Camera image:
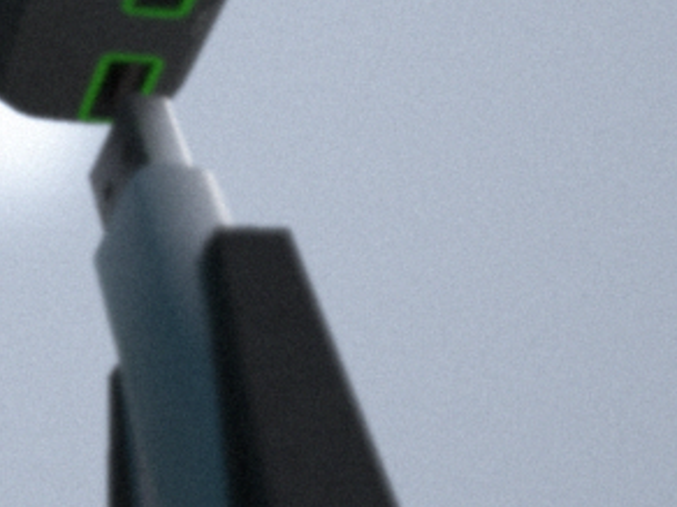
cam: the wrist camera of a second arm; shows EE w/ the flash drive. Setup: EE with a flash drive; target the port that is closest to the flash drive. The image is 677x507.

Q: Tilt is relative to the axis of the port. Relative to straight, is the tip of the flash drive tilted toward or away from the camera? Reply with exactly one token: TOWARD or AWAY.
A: AWAY

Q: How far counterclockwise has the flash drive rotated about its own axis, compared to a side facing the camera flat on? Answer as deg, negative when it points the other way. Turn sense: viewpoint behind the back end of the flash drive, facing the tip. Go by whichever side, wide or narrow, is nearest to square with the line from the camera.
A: -33

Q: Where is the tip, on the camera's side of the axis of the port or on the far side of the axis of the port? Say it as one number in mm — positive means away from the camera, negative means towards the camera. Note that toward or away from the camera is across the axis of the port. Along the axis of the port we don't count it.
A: -1.9

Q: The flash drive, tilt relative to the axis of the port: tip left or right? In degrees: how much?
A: Left, 9 degrees

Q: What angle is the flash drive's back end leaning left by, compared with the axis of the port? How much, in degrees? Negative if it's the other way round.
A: -9

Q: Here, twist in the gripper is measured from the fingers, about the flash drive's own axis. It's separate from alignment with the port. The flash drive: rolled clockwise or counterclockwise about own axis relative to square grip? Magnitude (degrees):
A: Clockwise, 9 degrees

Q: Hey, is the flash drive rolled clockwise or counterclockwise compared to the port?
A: Clockwise

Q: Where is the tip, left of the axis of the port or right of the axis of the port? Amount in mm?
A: Right, 0.3 mm
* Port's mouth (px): [119, 91]
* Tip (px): [125, 137]
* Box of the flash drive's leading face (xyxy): [86, 89, 166, 182]
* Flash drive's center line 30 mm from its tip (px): [201, 372]
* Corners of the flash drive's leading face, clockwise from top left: [125, 89], [166, 96], [126, 182], [86, 176]
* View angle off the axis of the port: 59 degrees
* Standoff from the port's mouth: 6.8 mm
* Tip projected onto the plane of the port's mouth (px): [121, 81]
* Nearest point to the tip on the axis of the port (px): [123, 146]
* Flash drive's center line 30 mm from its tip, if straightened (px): [148, 429]
